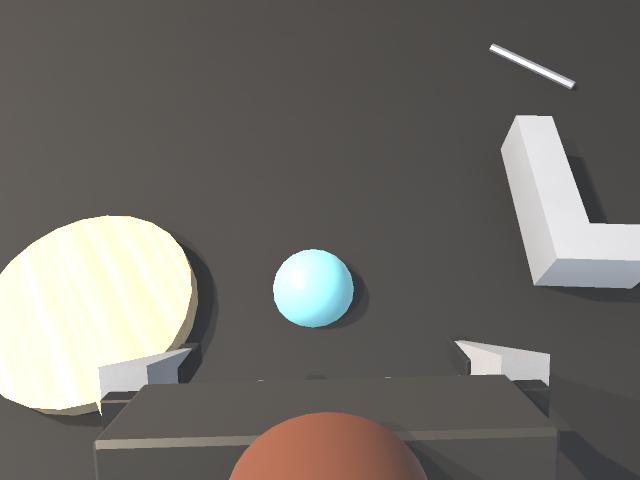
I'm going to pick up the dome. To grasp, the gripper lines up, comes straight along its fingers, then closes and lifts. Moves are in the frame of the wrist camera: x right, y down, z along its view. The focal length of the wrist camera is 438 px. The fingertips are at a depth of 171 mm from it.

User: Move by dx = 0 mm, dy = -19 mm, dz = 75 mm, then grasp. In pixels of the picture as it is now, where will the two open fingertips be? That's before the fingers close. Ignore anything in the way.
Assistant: (237, 284) and (406, 280)

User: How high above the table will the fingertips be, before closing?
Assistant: 8 mm

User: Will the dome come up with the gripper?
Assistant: Yes.

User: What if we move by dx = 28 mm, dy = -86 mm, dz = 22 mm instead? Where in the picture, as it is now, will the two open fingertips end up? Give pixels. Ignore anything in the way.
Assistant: (278, 145) and (493, 138)

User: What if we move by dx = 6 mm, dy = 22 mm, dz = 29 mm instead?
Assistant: (231, 386) and (439, 380)
